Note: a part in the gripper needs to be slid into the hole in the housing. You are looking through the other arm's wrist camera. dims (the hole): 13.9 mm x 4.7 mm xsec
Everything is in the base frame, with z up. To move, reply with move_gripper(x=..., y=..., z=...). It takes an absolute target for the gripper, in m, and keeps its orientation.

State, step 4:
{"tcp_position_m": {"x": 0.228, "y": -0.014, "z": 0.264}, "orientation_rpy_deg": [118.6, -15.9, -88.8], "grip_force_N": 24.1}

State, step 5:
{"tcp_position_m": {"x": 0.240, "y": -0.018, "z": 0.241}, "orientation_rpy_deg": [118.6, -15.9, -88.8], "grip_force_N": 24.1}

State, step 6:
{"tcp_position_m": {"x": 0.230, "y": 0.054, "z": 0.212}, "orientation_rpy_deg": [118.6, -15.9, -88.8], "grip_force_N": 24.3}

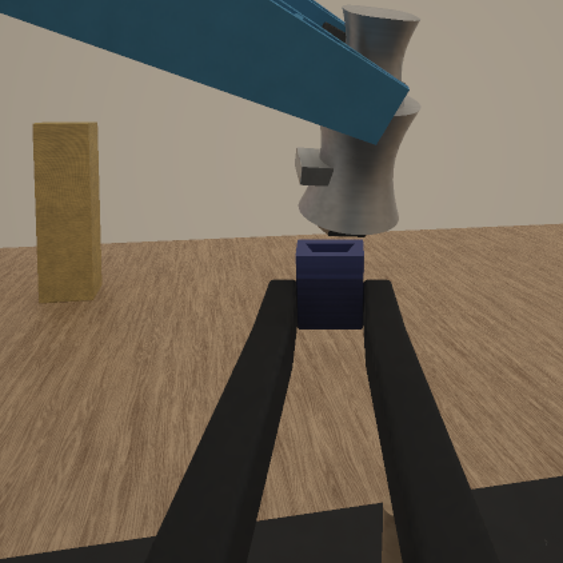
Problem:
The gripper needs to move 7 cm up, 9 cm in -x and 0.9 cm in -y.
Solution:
move_gripper(x=0.140, y=0.045, z=0.282)

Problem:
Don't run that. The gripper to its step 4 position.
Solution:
move_gripper(x=0.228, y=-0.014, z=0.264)
